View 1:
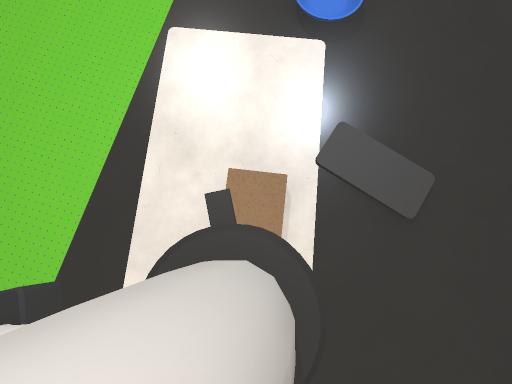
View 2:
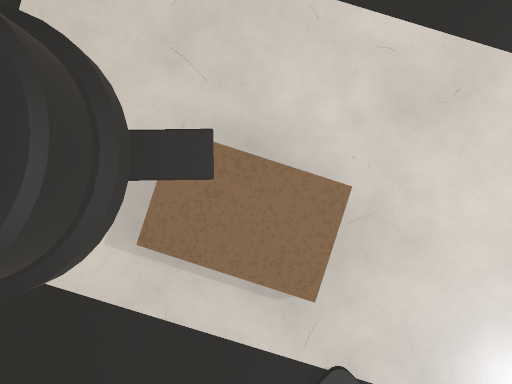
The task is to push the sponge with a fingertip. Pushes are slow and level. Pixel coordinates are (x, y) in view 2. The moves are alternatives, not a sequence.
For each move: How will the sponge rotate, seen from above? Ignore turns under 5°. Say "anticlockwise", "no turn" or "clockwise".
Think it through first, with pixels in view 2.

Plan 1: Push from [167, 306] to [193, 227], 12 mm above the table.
Center of mass: [244, 215]
Looking along the push, its line passes 27 mm left of the center of mass.
Pushing on the left turns it clockwise.
Answer: clockwise

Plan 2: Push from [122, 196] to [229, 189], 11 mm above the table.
Center of mass: [244, 215]
Looking along the push, its line passes 16 mm left of the center of mass.
Pushing on the left turns it clockwise.
Answer: clockwise

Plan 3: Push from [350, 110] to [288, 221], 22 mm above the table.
Center of mass: [244, 215]
Looking along the push, its line passes 24 mm left of the center of mass.
Pushing on the left turns it clockwise.
Answer: clockwise

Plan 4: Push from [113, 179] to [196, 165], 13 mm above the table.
Center of mass: [244, 215]
Looking along the push, its line passes 34 mm left of the center of mass.
Pushing on the left turns it clockwise.
Answer: clockwise

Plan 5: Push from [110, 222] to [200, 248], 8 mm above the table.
Center of mass: [244, 215]
Looking along the push, its line passes 27 mm right of the center of mass.
Pushing on the right turns it counterclockwise.
Answer: anticlockwise
